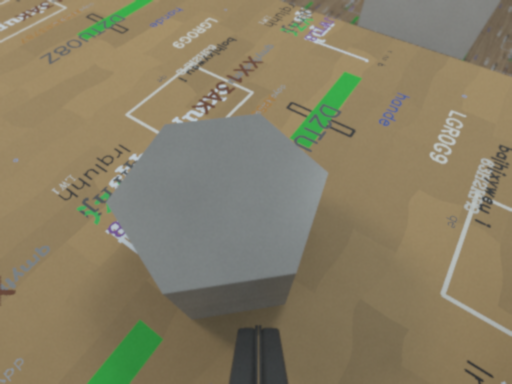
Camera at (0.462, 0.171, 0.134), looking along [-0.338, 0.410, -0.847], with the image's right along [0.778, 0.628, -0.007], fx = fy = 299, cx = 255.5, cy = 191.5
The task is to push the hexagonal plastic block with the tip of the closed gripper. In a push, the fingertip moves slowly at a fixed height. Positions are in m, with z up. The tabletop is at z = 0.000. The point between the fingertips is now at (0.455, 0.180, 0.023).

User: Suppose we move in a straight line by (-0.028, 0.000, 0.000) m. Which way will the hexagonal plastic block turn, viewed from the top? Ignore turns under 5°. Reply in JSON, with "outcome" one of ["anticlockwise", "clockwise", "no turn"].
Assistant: {"outcome": "clockwise"}
